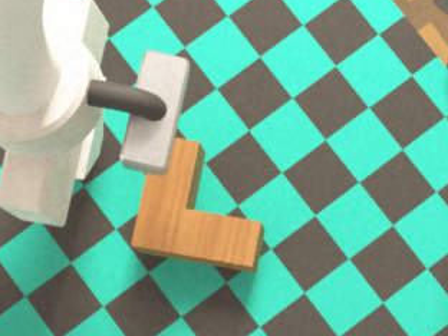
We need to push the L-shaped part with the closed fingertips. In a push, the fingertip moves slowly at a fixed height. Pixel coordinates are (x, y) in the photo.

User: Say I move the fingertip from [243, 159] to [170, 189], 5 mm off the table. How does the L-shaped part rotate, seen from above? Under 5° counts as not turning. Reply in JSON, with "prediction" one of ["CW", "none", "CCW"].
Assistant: {"prediction": "CCW"}
